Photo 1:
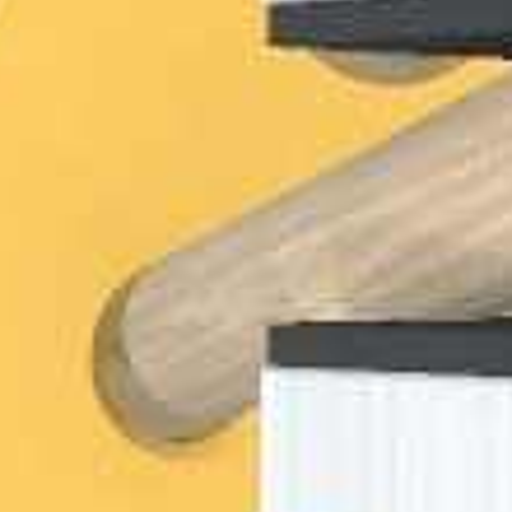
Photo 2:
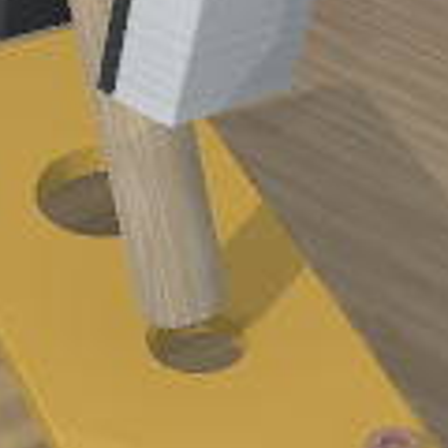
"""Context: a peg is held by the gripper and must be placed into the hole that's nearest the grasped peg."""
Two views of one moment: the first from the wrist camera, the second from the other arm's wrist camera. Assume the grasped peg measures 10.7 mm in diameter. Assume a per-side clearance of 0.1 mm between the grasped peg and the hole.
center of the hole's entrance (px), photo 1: (188, 357)
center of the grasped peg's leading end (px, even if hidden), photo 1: (198, 336)
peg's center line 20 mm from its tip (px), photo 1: (318, 281)
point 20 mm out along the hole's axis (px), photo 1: (307, 370)
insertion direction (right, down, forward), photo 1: [-0.42, 0.00, 0.91]
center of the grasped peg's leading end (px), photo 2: (185, 310)
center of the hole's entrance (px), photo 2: (200, 336)
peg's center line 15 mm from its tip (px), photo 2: (163, 206)
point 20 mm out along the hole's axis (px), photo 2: (195, 208)
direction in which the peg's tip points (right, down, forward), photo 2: [0.12, 0.82, 0.56]
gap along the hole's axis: 3.8 mm
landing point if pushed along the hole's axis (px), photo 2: (186, 334)
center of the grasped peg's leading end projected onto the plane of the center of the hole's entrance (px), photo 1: (177, 334)
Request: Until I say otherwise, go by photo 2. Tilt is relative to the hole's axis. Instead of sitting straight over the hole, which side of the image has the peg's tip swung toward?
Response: Right
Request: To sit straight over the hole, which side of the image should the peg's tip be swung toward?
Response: Left
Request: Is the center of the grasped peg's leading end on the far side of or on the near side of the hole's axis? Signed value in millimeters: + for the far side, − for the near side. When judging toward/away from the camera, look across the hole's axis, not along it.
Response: 0.4
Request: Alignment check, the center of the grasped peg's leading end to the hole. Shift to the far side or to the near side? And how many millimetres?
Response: near side, 0.4 mm
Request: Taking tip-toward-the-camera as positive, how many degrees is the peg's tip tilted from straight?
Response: 7 degrees
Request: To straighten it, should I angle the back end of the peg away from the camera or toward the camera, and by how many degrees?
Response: Toward the camera, 7 degrees
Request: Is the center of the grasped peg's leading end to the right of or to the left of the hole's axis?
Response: left
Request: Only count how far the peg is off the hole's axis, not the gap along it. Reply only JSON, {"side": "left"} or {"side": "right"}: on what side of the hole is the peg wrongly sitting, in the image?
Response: {"side": "left"}
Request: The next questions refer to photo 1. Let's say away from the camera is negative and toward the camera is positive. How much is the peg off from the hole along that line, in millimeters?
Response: +0.9 mm
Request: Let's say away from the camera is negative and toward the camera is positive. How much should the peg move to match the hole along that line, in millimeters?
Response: -0.9 mm
